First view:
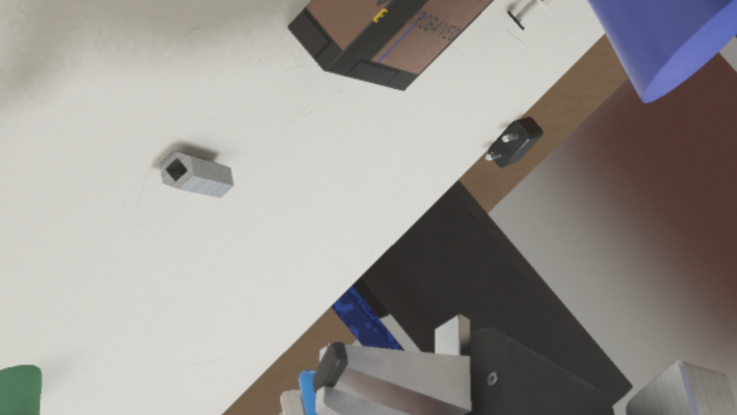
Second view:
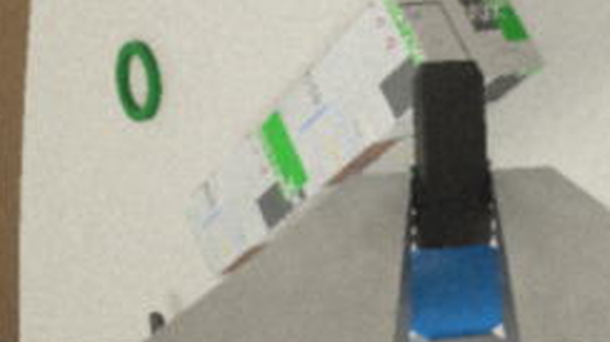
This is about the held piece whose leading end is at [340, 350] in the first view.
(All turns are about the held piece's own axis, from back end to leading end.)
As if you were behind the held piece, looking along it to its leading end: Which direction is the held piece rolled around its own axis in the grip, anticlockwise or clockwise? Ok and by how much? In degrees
Clockwise, 17°
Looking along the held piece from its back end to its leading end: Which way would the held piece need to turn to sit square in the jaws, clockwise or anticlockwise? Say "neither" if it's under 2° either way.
Anticlockwise
